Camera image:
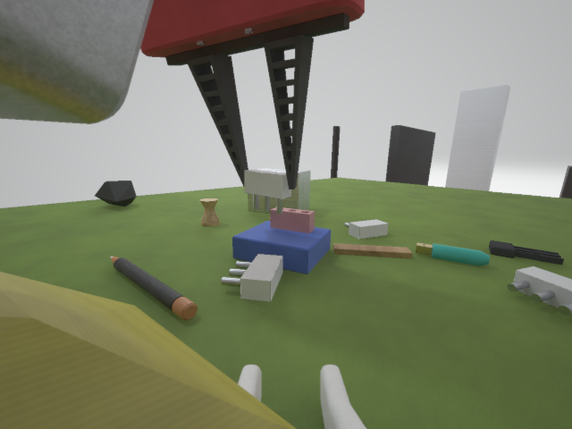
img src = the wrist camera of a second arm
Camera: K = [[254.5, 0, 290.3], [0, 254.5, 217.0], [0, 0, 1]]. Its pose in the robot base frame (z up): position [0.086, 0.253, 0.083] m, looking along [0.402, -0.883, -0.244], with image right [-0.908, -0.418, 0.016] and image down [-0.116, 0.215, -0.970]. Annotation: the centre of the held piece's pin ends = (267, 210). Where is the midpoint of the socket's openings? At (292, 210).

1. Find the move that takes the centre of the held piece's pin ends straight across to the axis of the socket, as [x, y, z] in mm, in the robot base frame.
[-15.3, -16.5, 0.0]
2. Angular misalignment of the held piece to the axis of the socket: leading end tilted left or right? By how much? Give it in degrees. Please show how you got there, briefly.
Leading end at (267, 210)
30 mm back along its center line: (267, 173)
If it were straight, that would be at (267, 173)
The difference has a component of 0.8 px right
At about 1.27 px/mm, that's 0.8 / 1.27 = 0.6 mm
Its rear end leans asin(0.6 / 30) = 1° that way, so its leading end points left
Answer: left, 1°
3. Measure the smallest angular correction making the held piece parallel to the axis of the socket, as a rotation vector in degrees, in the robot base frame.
[2, 2, 0]
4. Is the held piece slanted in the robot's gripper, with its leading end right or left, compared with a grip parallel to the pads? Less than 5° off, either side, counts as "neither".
neither
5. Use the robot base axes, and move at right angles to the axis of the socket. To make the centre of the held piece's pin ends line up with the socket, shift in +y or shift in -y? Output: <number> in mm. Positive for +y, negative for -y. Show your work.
Move right ≈ 21.1 mm, along [-0.89, -0.45, 0.00]
Move away from the camera ≈ 7.8 mm, along [0.45, -0.89, 0.00]
y: 21.1 × -0.45 + 7.8 × -0.89 = -16.4 mm
Answer: -16.4
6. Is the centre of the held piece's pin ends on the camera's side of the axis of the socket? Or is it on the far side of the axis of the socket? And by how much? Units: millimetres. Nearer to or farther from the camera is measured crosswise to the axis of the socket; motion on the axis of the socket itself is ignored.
Hard to tell from this view: probably between 15.0 mm to the camera's side and 1.0 mm to the far side. I'd look again from closer, or from another side.
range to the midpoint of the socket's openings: 21.8 cm
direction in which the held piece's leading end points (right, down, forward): [-0.04, 0.95, 0.29]
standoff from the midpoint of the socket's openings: 1.3 mm
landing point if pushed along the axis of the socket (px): (267, 212)
